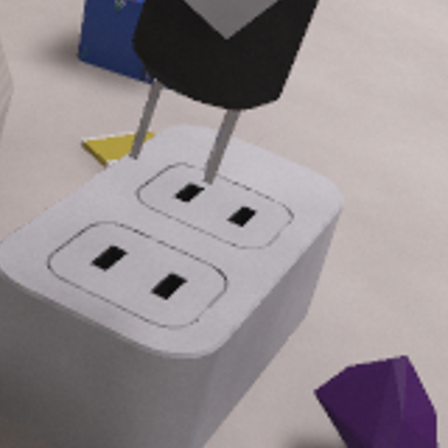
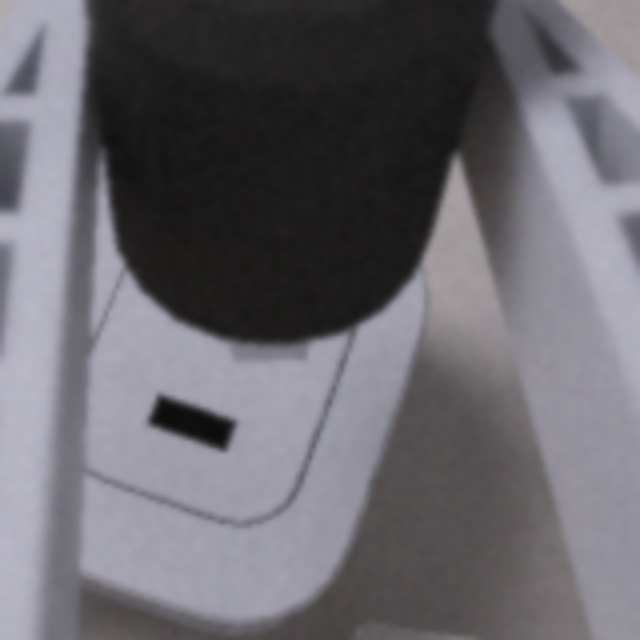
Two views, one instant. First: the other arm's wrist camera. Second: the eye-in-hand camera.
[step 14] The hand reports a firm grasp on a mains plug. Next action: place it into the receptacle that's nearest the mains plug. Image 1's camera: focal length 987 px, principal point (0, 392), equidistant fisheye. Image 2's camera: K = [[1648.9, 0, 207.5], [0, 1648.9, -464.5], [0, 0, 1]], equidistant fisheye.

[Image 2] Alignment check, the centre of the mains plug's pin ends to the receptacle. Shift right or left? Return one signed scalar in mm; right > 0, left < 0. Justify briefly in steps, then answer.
Tip at (265, 286), receptacle at (214, 365)
Gap along the axis ≈ 25.3 mm
Pushed straight in, it lands at (256, 346)
Its miss has a component of 41.7 px right
Scale that way ≈ 10.12 px/mm
Offset = 41.7 / 10.12 = 4.1 mm
=> -4.1
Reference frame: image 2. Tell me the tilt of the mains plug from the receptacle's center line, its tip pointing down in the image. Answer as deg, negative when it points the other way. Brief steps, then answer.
Tip at (265, 286)
30 mm back along its center line: (277, 131)
If it were straight, that would be at (280, 182)
The difference has a component of 52.0 px up in the image
At about 13.32 px/mm, that's 52.0 / 13.32 = 3.9 mm
Its upper end leans asin(3.9 / 30) = 7° that way, so its tip points down in the image
=> +7
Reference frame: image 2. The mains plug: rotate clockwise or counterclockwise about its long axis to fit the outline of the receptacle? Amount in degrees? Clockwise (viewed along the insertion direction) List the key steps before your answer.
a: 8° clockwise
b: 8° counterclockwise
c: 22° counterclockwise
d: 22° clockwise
Across its tip, its midline runs from (228, 287) to (301, 284)
Matched to the receptacle, that would run from (230, 275) to (300, 297)
So it's rolled about 22° counterclockwise
=> d
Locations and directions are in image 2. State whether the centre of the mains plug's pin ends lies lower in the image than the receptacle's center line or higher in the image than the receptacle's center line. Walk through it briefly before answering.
Tip at (265, 286), receptacle at (214, 365)
Gap along the axis ≈ 25.3 mm
Pushed straight in, it lands at (256, 346)
Its miss has a component of 19.0 px up in the image
Scale that way ≈ 9.51 px/mm
Offset = 19.0 / 9.51 = 2.0 mm
=> higher
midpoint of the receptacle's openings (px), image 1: (138, 271)
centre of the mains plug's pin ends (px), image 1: (171, 163)
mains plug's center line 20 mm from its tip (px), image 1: (210, 57)
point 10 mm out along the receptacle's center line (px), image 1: (148, 225)
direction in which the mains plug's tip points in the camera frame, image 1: [-0.21, 0.70, 0.68]
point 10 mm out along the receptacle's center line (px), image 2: (215, 345)
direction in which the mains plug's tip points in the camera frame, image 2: [0.00, 0.74, 0.67]
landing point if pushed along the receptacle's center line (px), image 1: (145, 286)
